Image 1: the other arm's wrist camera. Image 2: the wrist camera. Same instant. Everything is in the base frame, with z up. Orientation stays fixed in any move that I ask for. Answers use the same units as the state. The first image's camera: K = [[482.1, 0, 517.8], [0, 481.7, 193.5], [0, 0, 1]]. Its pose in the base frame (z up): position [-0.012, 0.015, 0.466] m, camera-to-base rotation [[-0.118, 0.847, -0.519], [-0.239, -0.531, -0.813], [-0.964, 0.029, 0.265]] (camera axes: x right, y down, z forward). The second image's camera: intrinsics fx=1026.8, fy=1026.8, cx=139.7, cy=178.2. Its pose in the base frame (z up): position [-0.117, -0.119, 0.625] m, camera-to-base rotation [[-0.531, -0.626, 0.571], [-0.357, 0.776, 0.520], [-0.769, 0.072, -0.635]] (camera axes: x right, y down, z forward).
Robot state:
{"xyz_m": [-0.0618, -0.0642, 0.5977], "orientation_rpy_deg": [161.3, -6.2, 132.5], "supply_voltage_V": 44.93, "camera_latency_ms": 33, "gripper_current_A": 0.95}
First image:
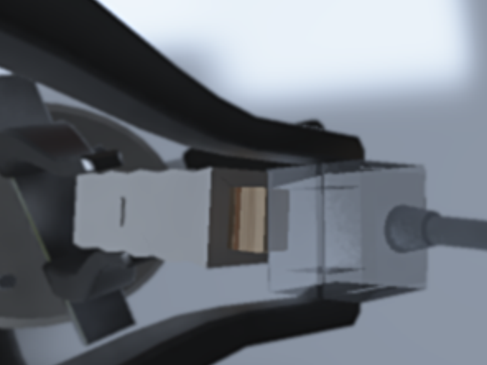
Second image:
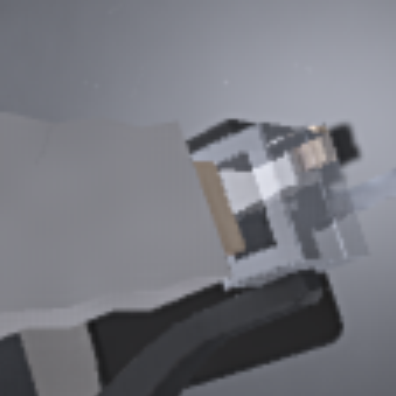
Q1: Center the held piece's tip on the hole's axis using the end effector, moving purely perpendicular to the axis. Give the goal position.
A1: [-0.0595, -0.0635, 0.5982]
